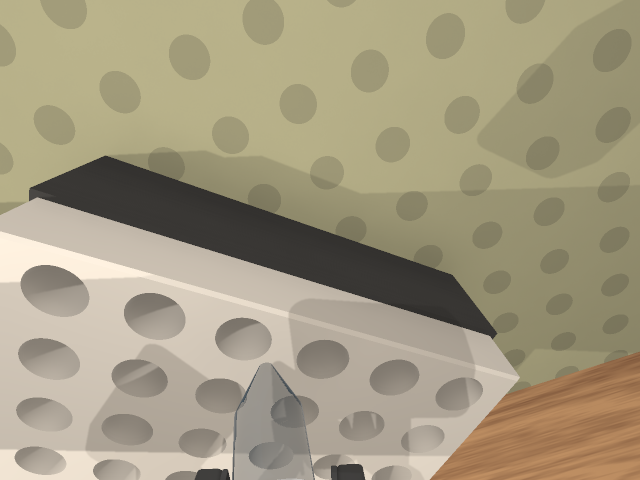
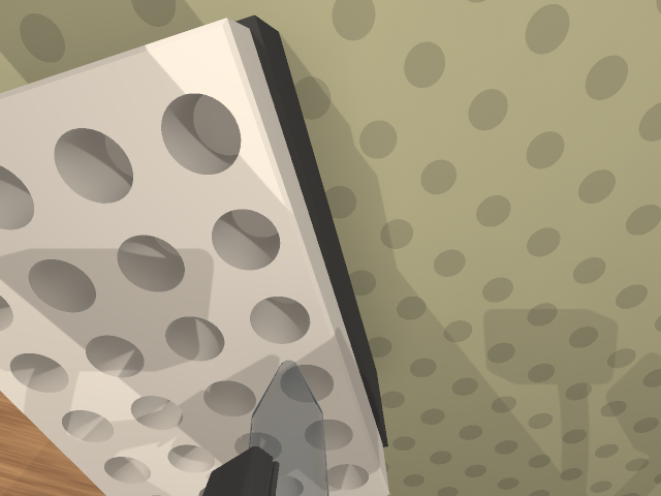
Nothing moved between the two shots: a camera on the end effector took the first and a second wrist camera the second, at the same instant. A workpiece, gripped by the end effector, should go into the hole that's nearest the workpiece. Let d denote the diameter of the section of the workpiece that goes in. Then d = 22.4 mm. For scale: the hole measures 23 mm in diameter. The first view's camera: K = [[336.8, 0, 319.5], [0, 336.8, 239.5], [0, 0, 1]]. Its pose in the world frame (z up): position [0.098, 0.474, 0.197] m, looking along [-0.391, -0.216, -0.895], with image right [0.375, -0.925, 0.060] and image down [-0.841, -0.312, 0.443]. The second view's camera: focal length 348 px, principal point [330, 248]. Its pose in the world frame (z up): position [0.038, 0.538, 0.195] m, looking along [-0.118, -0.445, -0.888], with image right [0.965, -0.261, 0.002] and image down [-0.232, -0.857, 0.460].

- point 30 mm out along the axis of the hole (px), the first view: [230, 403]
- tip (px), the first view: [265, 368]

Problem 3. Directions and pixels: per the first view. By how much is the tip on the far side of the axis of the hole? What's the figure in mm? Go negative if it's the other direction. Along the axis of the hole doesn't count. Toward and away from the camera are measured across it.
0
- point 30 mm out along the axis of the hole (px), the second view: [267, 384]
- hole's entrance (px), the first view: [243, 339]
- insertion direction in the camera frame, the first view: [-0.06, -0.44, 0.89]
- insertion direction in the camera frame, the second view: [0.00, -0.46, 0.89]

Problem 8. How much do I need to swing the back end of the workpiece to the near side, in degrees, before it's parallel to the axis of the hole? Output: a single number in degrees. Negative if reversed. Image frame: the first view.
-2
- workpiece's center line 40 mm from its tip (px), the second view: [286, 490]
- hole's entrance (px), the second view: [280, 321]

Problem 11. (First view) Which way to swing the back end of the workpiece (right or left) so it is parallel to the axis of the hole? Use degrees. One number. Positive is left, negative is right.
8

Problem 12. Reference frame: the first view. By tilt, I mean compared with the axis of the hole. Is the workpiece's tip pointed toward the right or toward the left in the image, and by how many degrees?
Toward the left, 8°
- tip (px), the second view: [288, 365]
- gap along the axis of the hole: 13 mm
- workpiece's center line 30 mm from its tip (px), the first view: [271, 444]
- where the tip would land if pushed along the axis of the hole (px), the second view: [292, 339]
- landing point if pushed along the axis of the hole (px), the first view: [268, 343]
